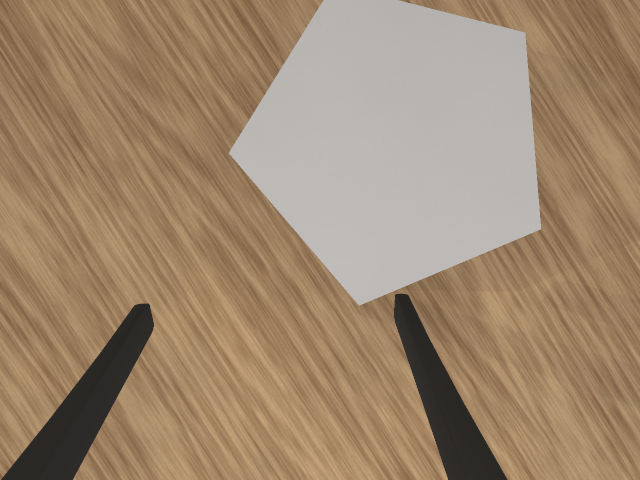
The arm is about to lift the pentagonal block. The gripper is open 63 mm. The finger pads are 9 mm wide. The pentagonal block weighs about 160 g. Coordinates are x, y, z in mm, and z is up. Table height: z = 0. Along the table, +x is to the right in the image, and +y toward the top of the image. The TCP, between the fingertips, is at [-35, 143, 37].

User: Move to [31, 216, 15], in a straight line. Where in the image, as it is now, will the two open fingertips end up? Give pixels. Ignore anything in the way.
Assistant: [389, 72] and [583, 67]

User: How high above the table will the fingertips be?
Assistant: 15 mm

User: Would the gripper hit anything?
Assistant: Yes.

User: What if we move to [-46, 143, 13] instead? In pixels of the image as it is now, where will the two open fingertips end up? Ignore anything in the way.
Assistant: [146, 301] and [344, 294]

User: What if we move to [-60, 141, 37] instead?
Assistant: [53, 323] and [298, 314]

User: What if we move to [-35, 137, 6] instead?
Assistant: [188, 316] and [375, 309]
